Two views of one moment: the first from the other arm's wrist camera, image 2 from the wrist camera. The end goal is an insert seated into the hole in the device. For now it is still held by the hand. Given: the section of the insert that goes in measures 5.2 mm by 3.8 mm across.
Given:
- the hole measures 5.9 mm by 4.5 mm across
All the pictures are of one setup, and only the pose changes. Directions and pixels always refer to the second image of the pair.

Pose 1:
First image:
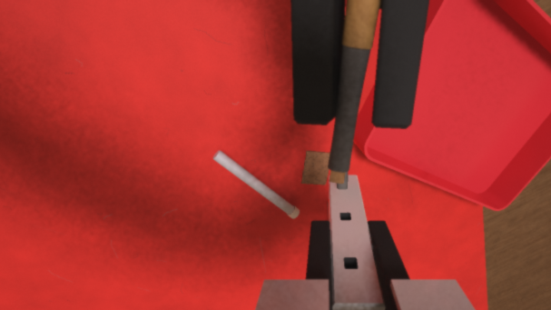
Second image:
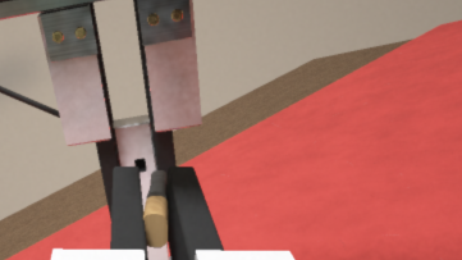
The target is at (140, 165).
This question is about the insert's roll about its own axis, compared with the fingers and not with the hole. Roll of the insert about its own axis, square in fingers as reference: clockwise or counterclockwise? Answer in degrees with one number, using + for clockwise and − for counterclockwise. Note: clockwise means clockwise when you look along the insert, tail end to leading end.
-3
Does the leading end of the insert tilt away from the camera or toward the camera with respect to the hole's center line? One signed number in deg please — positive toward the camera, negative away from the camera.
-7
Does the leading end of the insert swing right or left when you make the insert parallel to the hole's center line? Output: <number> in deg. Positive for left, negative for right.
6
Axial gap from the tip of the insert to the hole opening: 32.6 mm

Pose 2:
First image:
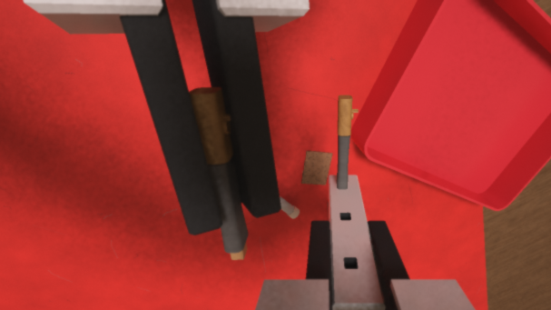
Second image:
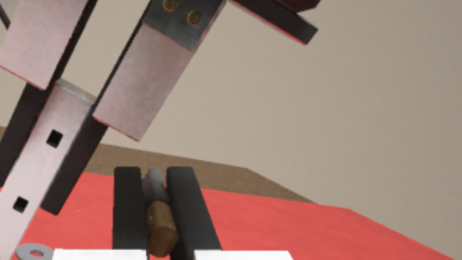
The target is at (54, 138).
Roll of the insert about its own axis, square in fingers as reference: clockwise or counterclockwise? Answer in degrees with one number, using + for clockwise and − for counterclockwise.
28
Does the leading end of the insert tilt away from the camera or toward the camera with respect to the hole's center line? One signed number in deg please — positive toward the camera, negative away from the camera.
0
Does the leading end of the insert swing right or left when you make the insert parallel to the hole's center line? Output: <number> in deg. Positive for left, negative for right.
0
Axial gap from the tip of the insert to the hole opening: 8.8 mm

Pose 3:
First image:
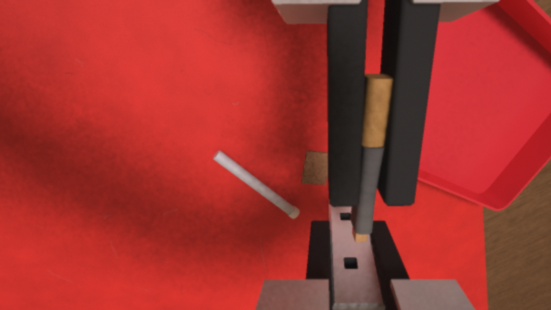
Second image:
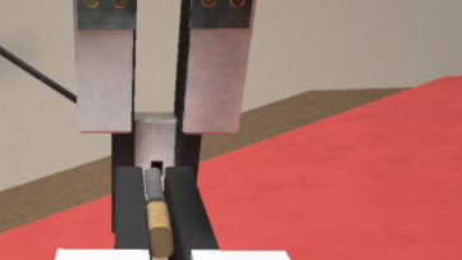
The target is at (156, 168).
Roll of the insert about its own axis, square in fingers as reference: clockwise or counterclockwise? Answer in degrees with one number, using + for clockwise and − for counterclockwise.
-6
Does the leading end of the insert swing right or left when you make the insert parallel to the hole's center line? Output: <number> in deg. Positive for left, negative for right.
2
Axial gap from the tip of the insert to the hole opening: 10.7 mm

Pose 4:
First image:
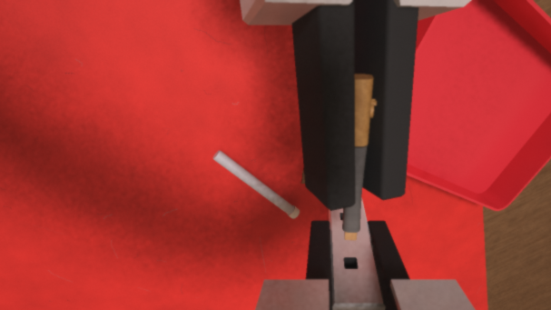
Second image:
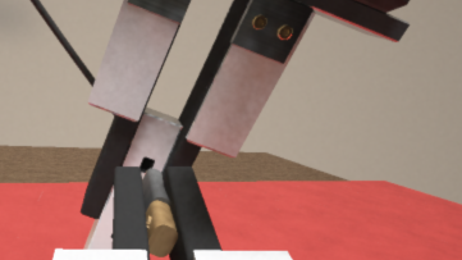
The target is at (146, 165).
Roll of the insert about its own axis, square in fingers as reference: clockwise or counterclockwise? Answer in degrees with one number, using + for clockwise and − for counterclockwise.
25
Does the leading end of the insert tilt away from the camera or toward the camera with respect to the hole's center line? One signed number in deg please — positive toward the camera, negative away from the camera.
0
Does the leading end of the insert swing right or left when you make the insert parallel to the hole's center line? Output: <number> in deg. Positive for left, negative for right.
0
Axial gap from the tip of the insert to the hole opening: 10.4 mm
